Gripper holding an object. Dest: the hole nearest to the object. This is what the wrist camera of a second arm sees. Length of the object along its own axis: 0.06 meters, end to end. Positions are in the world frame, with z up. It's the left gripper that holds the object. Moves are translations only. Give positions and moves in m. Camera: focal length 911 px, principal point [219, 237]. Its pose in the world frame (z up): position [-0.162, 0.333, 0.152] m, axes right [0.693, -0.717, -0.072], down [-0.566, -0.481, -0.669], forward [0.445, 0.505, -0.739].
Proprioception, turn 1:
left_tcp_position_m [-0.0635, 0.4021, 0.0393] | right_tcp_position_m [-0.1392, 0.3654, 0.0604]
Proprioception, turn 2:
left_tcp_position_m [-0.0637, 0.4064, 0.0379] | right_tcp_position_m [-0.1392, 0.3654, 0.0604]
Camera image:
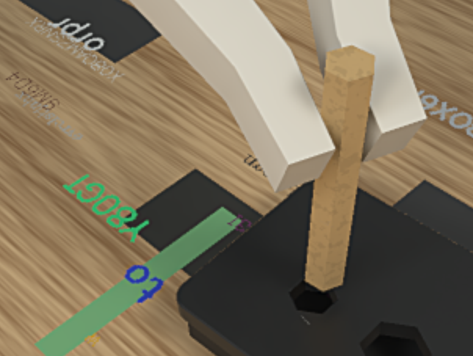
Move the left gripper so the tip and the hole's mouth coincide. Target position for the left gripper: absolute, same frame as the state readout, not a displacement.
[-0.0663, 0.4072, 0.0325]

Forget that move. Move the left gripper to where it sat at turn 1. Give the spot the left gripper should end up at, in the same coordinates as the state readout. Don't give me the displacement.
[-0.0635, 0.4021, 0.0393]
